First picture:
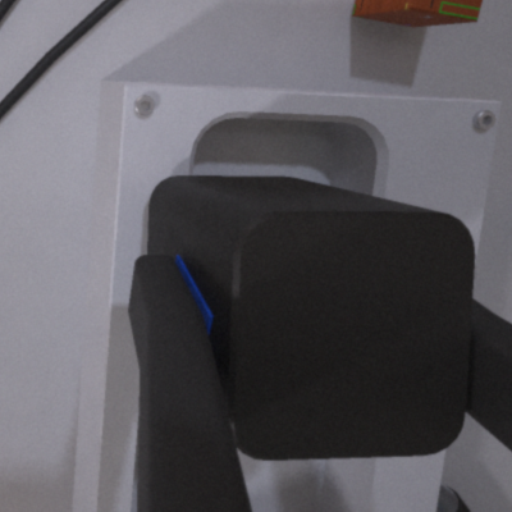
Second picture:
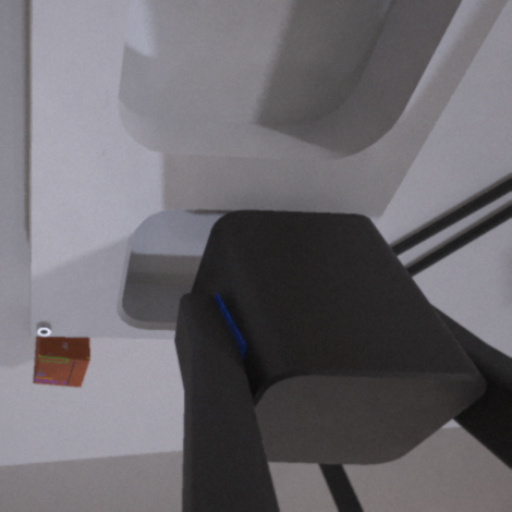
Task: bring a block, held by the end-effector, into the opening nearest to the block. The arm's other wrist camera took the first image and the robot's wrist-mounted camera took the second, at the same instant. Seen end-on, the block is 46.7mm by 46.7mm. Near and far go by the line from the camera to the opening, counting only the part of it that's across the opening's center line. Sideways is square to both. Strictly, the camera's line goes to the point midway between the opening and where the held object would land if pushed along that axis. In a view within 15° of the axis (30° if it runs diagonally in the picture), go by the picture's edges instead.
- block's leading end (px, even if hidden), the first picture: (228, 259)
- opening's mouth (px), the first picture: (284, 214)
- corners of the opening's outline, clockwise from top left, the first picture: (200, 116), (387, 124), (363, 305), (184, 301)
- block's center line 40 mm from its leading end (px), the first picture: (325, 319)
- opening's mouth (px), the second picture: (206, 277)
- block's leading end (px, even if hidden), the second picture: (273, 264)
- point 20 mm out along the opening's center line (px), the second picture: (223, 327)
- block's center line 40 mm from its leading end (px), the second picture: (327, 390)
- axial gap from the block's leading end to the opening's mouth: 5.1 mm
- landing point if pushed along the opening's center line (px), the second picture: (267, 253)
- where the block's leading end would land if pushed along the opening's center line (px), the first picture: (220, 253)
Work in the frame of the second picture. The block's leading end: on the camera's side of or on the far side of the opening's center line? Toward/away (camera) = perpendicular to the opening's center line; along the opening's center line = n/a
camera's side
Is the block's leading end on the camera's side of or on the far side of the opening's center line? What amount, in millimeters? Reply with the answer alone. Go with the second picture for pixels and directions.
camera's side, 1.6 mm
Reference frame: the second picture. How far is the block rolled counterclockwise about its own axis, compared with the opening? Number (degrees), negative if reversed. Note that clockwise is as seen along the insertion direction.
1
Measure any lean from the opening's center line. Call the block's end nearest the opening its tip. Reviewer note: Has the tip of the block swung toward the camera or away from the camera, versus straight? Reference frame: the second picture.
The tip has swung 3° toward the camera.
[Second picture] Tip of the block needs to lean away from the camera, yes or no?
Yes
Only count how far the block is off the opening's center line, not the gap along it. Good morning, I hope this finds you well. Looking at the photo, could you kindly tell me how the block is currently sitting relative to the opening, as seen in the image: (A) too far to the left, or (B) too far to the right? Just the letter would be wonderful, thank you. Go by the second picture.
B
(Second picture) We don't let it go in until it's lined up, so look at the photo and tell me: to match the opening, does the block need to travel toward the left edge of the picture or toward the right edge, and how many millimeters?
Toward the left edge, 21.0 mm
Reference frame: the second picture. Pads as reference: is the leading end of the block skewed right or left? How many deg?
right, 2°
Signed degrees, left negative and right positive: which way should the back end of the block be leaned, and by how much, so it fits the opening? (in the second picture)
+3°
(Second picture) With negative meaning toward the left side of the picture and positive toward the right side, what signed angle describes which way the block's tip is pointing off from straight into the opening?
+3°
